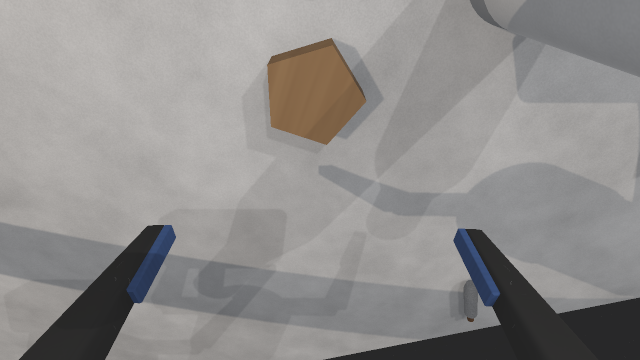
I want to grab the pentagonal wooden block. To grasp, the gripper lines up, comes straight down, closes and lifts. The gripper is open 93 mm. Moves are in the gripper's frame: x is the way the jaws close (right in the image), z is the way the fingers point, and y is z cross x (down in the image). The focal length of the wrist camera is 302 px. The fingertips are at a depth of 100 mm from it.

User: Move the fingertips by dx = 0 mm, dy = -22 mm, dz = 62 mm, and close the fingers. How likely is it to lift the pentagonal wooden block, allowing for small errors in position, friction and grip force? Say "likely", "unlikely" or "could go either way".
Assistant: could go either way

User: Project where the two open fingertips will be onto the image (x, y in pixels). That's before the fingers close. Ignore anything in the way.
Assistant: [216, 98] and [419, 102]

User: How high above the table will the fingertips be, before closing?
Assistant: 13 mm
